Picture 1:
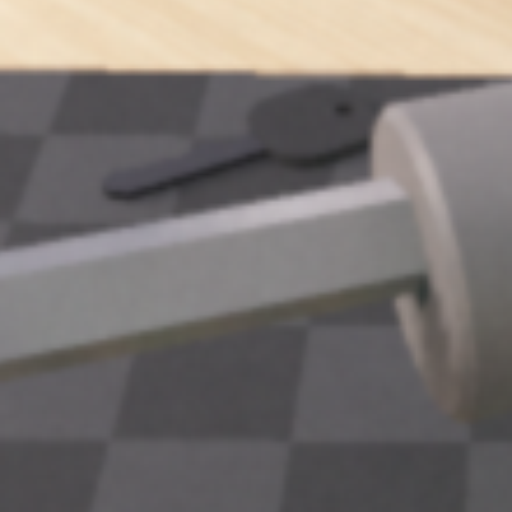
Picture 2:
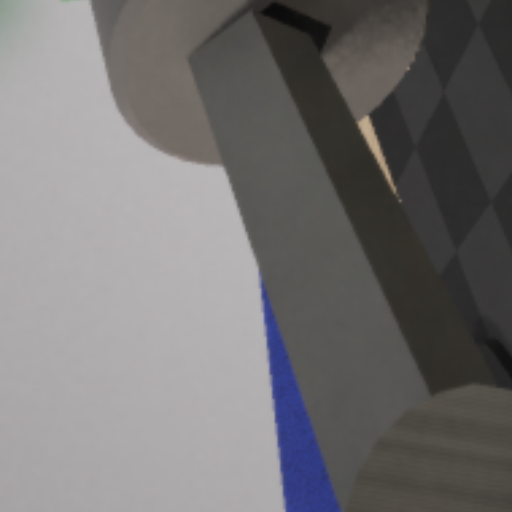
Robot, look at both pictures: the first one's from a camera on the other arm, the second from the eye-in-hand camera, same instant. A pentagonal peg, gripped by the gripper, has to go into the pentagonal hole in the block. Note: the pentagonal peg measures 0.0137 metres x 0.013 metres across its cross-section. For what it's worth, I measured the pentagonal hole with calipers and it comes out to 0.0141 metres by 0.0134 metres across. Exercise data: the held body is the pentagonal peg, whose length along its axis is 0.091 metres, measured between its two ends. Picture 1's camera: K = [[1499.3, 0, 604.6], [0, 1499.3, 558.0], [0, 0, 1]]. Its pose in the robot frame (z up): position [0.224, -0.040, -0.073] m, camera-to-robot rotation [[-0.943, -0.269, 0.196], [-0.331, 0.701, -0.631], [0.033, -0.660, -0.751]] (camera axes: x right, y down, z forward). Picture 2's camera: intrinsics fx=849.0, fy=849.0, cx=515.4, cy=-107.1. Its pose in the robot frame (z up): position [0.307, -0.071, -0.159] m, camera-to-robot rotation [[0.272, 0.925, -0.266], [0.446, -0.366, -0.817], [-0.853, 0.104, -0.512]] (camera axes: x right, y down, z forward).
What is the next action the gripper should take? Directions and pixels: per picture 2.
Shift the pentagonal peg 2.5 mm to the right and 0.6 mm further from the camera. Then slide it straight in.
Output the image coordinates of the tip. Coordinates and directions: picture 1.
(408, 235)
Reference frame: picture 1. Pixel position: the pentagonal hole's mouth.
(412, 254)
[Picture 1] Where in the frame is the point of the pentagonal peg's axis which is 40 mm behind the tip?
(59, 306)
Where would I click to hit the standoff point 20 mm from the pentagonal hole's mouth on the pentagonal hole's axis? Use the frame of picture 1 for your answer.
(245, 289)
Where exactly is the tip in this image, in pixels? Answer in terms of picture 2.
(250, 61)
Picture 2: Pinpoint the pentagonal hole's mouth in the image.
(272, 54)
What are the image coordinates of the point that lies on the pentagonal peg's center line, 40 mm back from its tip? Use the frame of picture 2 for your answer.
(379, 363)
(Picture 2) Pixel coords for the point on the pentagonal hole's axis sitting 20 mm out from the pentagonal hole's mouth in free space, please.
(330, 174)
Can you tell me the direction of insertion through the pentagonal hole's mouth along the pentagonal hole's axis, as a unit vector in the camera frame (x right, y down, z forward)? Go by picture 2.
[-0.50, -0.45, 0.74]
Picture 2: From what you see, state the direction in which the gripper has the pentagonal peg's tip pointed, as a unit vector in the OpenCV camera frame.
[-0.49, -0.45, 0.74]
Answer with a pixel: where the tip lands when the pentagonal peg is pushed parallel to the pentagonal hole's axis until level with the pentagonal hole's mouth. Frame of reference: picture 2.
(249, 60)
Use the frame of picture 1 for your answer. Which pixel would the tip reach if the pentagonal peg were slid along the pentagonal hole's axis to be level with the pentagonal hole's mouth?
(410, 235)
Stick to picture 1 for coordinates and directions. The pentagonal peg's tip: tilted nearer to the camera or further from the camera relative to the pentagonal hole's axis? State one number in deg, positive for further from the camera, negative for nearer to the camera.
0
